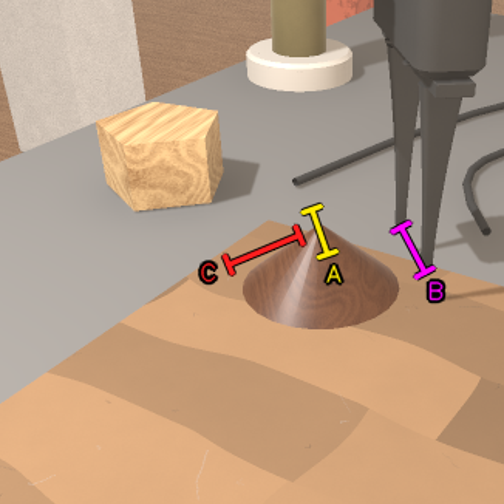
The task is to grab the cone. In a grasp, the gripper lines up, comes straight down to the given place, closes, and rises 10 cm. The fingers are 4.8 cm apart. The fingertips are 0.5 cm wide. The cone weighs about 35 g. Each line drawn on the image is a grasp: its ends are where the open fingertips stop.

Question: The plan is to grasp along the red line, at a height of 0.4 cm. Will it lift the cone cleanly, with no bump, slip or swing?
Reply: No
